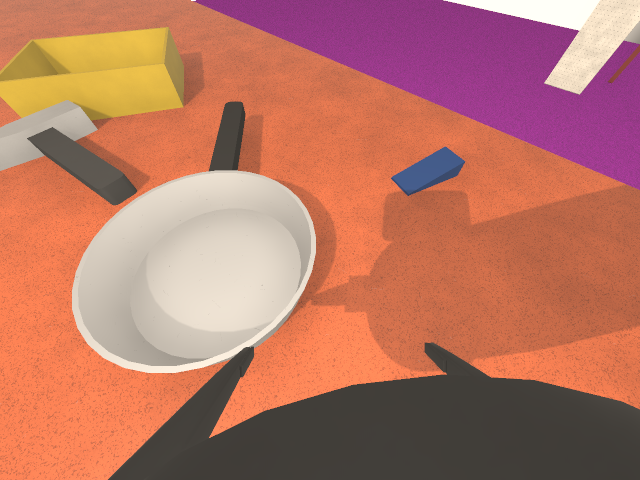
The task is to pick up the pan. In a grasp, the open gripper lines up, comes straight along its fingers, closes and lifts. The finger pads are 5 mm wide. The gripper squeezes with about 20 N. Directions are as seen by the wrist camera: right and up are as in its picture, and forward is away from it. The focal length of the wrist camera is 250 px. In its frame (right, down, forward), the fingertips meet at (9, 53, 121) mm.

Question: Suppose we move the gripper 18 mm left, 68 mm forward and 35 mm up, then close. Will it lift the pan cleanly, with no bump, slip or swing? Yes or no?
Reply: No
